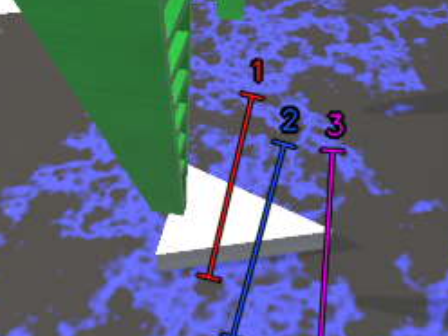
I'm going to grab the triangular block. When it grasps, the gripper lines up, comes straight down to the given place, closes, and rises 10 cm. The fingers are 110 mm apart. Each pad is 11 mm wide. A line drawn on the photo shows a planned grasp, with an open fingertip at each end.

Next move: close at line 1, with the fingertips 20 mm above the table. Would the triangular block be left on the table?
Yes.
